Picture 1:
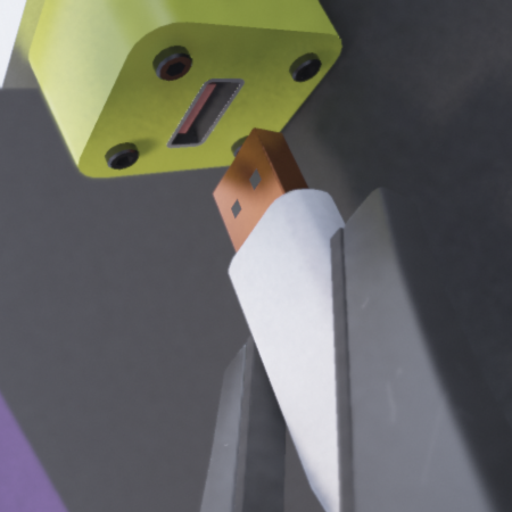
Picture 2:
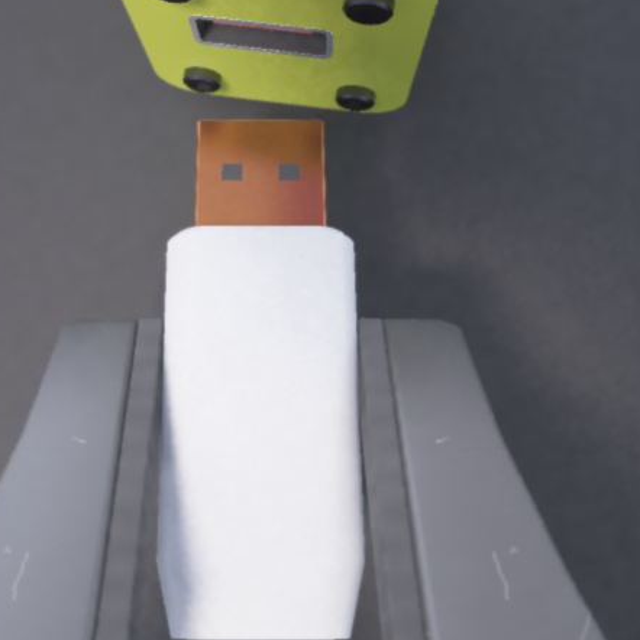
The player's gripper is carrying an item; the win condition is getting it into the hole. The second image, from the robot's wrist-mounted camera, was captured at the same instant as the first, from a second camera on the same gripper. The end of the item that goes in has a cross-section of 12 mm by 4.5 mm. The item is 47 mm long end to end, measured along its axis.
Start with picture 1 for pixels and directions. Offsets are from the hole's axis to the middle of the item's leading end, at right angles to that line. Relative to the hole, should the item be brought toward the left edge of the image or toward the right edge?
It should be brought toward the left edge.
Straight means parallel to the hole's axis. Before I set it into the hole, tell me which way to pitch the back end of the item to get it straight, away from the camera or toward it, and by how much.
Away from the camera by 15.4°
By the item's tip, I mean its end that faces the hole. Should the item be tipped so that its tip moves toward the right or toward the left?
Its tip should move toward the left.
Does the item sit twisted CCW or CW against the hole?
It sits twisted 2.5° CW.
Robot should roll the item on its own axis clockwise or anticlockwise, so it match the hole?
anticlockwise
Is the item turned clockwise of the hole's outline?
Yes.
